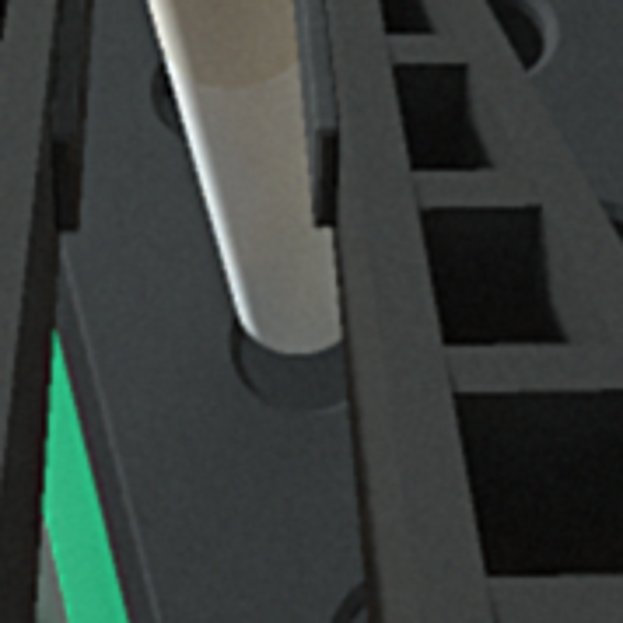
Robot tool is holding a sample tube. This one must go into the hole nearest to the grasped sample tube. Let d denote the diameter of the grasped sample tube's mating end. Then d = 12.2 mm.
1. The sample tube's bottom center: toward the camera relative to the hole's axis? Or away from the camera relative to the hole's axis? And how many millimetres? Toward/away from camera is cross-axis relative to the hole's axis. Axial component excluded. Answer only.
0 mm
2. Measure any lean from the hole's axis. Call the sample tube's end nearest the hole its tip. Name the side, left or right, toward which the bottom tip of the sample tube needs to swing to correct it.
left
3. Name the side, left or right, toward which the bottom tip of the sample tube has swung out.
right
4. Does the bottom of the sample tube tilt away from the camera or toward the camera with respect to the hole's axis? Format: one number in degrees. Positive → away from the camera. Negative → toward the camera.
1
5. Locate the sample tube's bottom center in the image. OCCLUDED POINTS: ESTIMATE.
(301, 299)
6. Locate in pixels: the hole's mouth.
(307, 342)
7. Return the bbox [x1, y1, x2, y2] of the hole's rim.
[241, 282, 373, 404]
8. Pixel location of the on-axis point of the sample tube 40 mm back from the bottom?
(245, 59)
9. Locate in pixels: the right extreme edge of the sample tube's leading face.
(358, 300)
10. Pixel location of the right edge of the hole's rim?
(374, 347)
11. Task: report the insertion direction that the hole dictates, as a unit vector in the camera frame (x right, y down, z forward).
[-0.01, 0.69, 0.73]
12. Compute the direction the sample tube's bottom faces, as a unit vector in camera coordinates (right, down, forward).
[0.14, 0.67, 0.73]
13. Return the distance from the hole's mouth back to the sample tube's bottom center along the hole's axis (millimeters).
8 mm
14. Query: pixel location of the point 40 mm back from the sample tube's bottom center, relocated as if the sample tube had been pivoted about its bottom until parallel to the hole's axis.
(317, 51)
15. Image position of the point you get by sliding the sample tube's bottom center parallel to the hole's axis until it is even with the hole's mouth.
(299, 339)
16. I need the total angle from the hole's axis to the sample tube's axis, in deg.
8°
